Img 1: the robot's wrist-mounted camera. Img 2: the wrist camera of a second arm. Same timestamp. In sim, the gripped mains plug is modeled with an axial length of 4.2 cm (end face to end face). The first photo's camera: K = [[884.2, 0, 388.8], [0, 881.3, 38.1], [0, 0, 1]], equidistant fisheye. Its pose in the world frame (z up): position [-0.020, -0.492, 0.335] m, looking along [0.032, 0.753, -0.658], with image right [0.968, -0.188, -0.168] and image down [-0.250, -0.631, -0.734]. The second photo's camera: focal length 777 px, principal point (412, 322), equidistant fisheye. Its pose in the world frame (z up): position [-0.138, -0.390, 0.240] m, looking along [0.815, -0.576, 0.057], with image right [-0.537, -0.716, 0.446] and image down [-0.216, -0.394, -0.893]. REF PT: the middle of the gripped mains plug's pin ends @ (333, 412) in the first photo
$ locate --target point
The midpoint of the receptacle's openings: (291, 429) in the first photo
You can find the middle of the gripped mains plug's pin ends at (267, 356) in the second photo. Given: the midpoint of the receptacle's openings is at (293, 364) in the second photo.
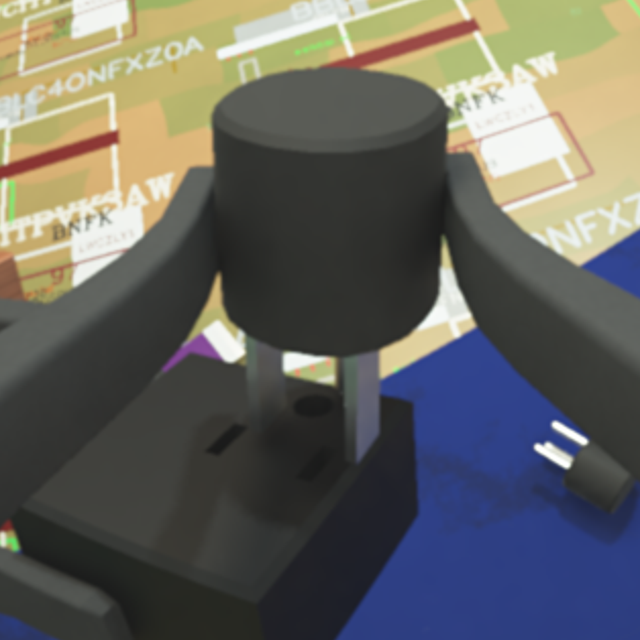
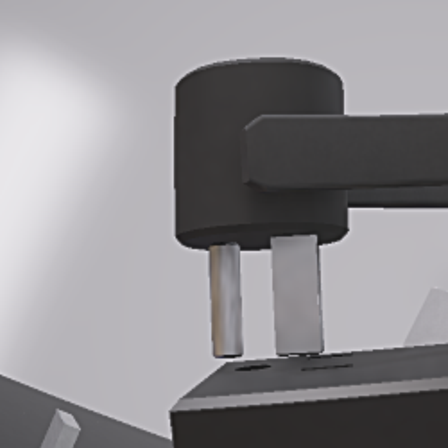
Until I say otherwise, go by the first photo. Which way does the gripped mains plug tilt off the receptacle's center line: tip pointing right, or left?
left

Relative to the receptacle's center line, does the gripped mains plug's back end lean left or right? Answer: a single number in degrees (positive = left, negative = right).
-4

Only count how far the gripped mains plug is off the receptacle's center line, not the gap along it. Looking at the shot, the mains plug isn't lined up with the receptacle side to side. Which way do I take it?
Left

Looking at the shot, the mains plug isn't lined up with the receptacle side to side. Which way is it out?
Right

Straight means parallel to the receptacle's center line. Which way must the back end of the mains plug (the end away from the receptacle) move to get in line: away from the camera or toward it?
Away from the camera

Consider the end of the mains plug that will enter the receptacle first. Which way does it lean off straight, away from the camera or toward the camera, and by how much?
Away from the camera, 5°

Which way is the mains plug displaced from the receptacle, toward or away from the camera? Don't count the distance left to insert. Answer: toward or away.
away

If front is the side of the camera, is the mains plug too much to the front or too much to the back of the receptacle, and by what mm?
Too much to the back, 1.5 mm.

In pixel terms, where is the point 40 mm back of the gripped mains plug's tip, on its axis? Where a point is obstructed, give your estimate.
(331, 115)

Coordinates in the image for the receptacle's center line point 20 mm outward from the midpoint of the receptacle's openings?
(274, 290)

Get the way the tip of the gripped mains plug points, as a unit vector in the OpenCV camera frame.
[-0.02, 0.97, 0.25]

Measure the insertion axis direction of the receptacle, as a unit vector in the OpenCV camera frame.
[0.05, 0.98, 0.18]

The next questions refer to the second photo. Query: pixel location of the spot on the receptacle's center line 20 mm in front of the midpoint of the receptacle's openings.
(281, 224)

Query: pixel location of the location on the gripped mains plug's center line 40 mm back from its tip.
(259, 94)

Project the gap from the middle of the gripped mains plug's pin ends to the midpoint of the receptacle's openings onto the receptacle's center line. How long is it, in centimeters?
0.11 cm

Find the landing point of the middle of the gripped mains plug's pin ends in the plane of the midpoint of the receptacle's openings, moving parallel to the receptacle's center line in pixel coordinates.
(268, 363)

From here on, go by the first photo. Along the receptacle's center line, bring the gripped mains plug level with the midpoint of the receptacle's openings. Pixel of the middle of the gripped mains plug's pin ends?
(333, 418)
